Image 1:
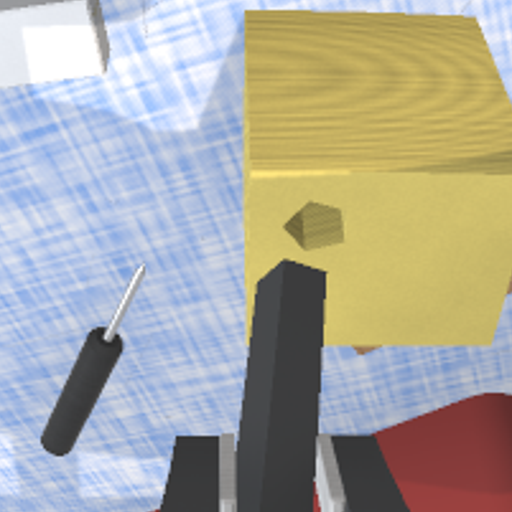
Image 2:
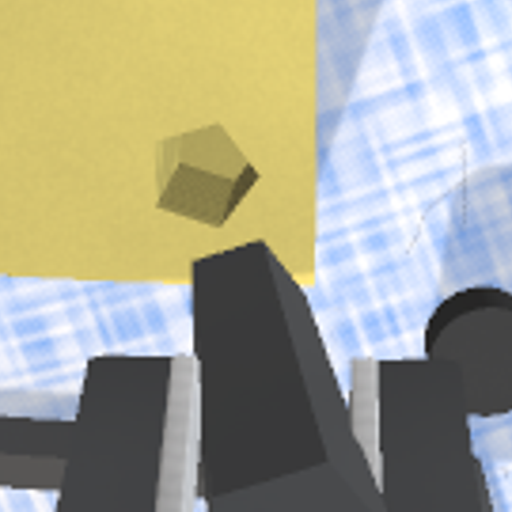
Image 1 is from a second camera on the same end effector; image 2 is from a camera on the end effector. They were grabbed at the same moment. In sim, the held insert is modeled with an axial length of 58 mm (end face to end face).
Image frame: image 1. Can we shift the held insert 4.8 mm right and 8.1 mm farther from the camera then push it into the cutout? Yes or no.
No. Tilt the held insert's back end 6 degrees right, pivoting on its tip. Then make that move, and slide it straight in.
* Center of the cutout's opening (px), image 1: (318, 226)
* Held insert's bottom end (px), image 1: (294, 285)
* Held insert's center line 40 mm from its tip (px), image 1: (275, 500)
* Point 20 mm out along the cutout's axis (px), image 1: (326, 306)
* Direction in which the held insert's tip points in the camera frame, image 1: [0.11, -0.73, 0.68]
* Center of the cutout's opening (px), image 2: (201, 175)
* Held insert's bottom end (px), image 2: (243, 295)
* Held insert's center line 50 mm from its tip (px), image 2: (285, 498)
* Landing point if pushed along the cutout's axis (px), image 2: (254, 240)
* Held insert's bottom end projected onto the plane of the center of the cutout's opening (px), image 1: (287, 194)
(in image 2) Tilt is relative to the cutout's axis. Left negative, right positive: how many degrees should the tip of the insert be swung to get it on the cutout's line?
6°
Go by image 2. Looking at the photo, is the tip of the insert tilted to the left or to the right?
To the left.
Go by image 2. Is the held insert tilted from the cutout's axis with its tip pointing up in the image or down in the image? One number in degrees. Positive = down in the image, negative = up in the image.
0
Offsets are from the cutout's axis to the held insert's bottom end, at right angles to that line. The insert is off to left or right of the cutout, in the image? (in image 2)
Right
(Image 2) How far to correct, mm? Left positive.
5.7 mm
